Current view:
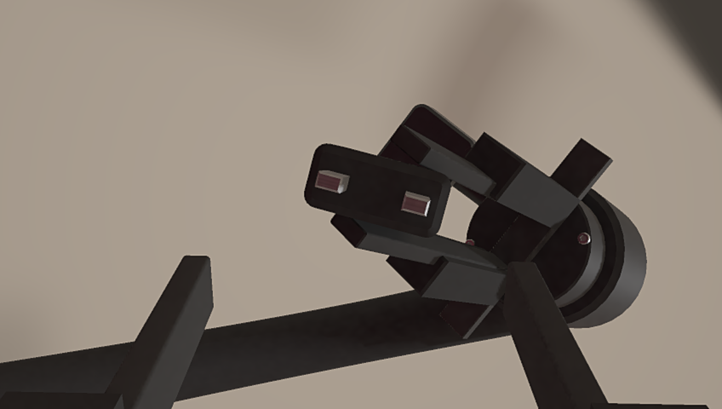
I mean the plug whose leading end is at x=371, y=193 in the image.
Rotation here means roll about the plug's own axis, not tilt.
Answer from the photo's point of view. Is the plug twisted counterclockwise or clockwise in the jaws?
Counterclockwise
